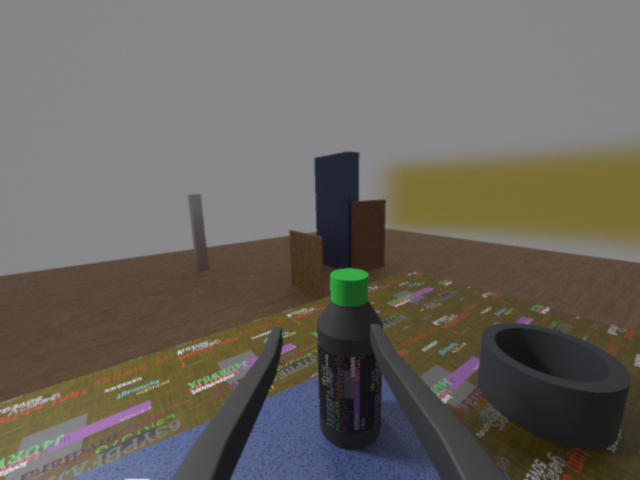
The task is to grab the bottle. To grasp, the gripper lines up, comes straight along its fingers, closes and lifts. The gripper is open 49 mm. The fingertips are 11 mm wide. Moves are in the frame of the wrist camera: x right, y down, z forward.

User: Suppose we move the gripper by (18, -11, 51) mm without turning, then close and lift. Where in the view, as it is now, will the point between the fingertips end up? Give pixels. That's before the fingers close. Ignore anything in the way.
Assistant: (348, 296)

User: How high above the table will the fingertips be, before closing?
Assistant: 112 mm

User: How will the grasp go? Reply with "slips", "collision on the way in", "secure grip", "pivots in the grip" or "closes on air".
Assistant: secure grip

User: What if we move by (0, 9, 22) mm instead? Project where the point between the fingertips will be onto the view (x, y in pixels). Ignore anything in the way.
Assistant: (325, 336)

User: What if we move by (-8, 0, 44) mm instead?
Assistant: (314, 312)
